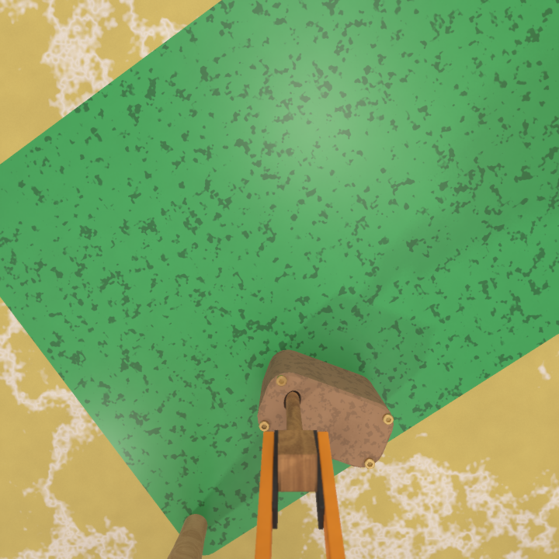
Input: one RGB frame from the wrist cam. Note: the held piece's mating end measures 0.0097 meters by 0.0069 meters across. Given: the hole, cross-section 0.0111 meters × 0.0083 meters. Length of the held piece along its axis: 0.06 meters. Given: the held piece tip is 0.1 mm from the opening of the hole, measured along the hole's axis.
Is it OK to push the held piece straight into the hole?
Not yet. Twist the held piece 21° clockwise, as seen from its rear end. Then guide it straight in.
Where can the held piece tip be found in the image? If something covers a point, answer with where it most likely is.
(292, 400)
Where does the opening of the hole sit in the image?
(292, 401)
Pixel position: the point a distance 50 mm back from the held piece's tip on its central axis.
(296, 458)
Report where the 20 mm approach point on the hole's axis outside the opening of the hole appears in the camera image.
(293, 419)
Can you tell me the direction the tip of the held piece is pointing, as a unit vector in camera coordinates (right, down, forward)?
[0.01, -0.09, 1.00]
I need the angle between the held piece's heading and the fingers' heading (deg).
19°
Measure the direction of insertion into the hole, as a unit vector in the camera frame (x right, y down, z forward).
[0.01, -0.09, 1.00]
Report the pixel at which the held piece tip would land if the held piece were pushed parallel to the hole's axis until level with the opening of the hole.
(292, 400)
